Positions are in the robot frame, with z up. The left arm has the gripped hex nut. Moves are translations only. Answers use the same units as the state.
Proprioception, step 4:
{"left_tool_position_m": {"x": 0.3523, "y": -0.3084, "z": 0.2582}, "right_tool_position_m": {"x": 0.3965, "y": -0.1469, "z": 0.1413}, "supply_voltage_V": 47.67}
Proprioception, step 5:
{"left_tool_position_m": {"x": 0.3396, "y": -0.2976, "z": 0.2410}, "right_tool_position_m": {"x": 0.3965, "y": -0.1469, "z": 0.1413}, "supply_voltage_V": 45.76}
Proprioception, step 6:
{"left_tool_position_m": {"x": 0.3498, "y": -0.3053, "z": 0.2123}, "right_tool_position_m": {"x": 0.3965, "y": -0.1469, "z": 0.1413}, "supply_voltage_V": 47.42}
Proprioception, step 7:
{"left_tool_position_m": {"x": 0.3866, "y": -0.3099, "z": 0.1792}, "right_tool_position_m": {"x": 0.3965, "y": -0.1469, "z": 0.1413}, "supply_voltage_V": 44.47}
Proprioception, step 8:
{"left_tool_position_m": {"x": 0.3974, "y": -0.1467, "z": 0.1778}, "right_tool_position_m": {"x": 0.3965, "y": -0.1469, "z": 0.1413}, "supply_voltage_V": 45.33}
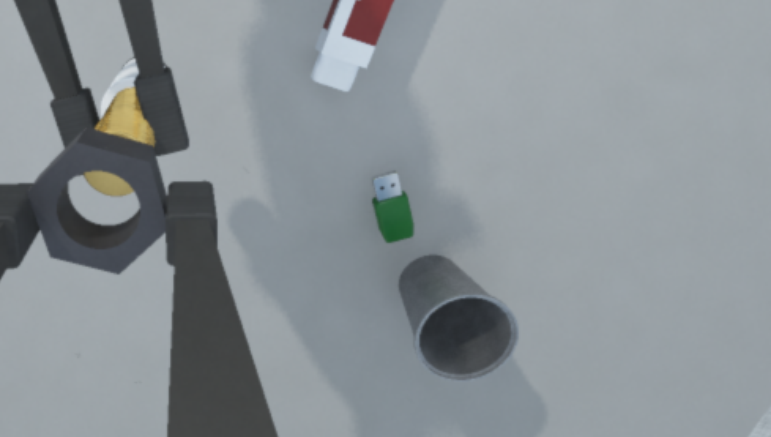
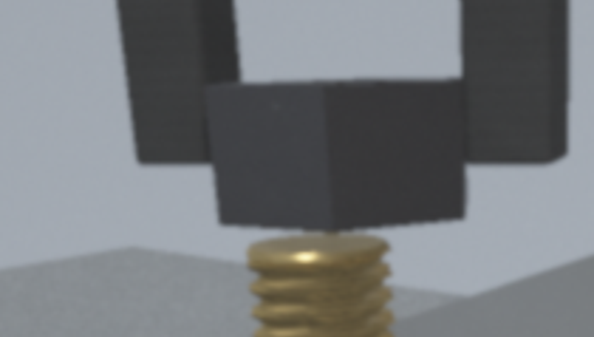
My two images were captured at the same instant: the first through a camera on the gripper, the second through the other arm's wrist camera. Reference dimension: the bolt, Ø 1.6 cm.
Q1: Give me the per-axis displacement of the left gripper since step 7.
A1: {"x": 0.0108, "y": 0.1632, "z": -0.0014}
